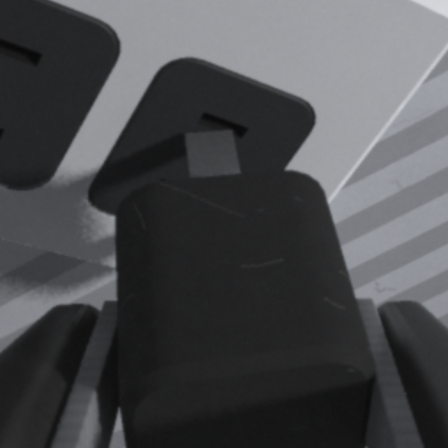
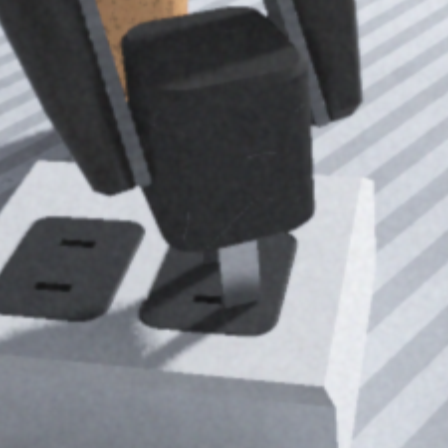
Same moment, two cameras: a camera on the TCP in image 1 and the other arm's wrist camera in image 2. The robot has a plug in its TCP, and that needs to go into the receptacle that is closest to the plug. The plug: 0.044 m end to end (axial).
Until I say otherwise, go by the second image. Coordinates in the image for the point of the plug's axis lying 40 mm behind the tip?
[212, 70]
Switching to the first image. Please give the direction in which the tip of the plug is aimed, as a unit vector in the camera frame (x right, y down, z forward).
[-0.20, -0.62, 0.76]
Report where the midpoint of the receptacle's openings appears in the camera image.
[201, 158]
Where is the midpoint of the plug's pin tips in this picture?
[210, 169]
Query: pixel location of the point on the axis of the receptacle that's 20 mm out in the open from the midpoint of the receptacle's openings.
[216, 265]
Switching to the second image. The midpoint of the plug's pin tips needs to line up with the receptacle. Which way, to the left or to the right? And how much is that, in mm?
left, 1.5 mm
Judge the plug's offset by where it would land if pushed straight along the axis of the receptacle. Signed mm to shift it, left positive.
1.5 mm
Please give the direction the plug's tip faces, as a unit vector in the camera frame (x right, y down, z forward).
[0.08, 0.92, 0.39]
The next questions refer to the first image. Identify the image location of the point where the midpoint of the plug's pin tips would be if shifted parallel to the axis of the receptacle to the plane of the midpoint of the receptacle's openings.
[209, 168]
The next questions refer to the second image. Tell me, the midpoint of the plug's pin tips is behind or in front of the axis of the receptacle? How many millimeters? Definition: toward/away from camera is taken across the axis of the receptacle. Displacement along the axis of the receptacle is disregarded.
in front, 1.7 mm
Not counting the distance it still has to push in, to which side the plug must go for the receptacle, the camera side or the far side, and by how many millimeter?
To the far side, 1.7 mm.
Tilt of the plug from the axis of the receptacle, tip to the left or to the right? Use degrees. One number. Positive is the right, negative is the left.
0
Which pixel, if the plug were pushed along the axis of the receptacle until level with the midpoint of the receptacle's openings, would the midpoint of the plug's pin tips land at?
[230, 281]
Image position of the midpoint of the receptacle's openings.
[221, 276]
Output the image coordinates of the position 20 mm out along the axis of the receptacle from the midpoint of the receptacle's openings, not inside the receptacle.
[211, 176]
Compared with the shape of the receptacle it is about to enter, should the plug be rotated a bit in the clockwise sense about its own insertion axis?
Yes
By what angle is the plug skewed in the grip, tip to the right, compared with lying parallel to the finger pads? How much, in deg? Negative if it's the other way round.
-8
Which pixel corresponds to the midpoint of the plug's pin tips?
[230, 280]
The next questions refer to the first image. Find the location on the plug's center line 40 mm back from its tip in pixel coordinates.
[247, 416]
